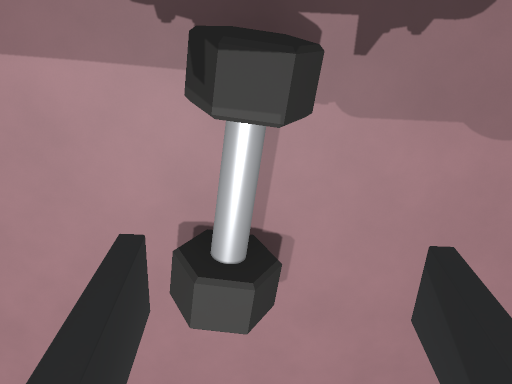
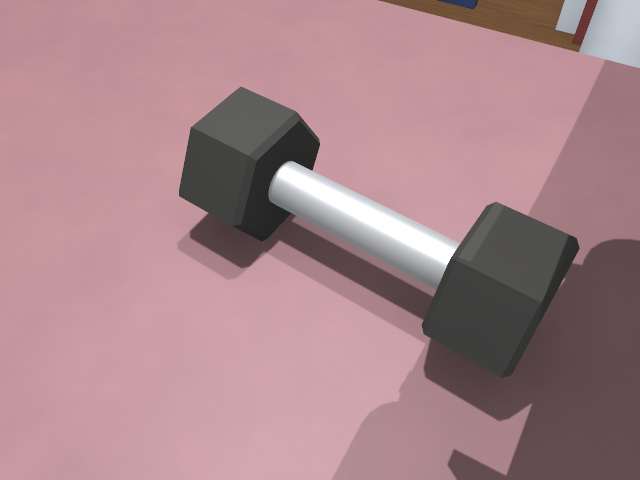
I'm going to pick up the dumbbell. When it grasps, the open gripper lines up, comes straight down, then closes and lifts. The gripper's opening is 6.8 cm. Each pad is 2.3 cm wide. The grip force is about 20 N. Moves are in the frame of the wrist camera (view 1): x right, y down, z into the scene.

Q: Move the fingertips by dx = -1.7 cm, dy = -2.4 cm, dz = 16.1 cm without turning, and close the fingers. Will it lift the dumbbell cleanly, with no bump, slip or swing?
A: No.

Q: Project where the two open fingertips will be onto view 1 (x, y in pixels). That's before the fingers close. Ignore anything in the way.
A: [184, 187] and [296, 191]
